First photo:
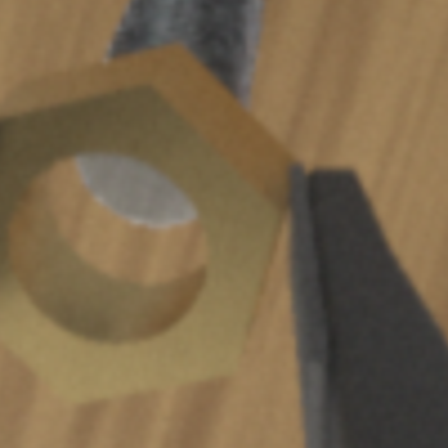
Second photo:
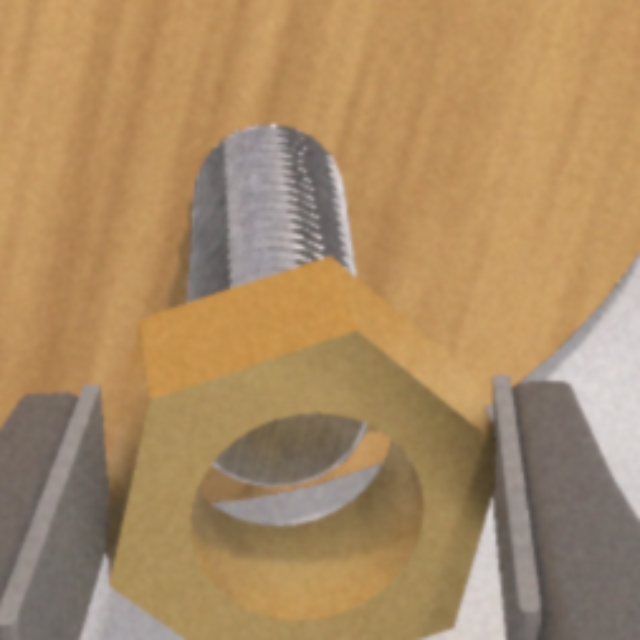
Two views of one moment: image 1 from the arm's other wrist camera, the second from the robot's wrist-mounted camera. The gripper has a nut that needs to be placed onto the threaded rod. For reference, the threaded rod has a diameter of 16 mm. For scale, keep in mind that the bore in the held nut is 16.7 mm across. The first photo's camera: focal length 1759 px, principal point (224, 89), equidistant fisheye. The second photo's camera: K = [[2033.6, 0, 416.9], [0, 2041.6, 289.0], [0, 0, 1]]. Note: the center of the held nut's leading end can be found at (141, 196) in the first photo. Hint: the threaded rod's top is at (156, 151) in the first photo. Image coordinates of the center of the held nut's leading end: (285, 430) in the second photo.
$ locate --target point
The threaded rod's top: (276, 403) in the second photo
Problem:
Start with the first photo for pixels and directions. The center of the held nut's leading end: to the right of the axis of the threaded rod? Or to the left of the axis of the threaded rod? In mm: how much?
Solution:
0 mm
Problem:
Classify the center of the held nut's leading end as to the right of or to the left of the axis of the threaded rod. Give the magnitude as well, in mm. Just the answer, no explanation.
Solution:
0 mm
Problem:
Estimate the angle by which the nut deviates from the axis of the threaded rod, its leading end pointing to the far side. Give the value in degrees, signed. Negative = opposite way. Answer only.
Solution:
1
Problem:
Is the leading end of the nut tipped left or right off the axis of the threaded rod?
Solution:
Right
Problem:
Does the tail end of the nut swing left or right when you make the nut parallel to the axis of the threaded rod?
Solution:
Right
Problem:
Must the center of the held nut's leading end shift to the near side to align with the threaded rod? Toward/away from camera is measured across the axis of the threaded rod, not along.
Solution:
Yes
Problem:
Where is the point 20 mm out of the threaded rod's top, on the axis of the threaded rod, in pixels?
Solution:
(132, 234)
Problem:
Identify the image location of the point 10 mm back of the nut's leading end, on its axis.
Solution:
(116, 235)
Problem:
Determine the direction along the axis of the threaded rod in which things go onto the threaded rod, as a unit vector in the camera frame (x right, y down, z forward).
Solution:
[0.06, -0.31, 0.95]
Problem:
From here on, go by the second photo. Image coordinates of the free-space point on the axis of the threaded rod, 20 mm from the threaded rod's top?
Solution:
(281, 520)
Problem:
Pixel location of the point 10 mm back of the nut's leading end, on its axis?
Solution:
(302, 493)
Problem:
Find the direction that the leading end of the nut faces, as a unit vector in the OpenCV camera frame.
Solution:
[-0.18, -0.40, 0.90]
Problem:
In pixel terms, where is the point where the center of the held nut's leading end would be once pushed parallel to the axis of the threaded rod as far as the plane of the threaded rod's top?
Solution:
(283, 387)
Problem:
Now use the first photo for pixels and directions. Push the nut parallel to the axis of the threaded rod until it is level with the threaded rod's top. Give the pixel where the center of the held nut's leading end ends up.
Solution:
(150, 165)
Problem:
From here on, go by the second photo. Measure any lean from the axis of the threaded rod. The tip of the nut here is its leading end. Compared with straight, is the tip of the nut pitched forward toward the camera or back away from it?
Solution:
The tip is pitched forward toward the camera.
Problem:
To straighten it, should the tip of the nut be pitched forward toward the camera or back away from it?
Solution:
The tip should be pitched back away from the camera.
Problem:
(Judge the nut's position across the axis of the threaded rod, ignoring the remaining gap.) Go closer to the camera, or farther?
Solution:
Farther.
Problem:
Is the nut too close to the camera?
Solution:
Yes.
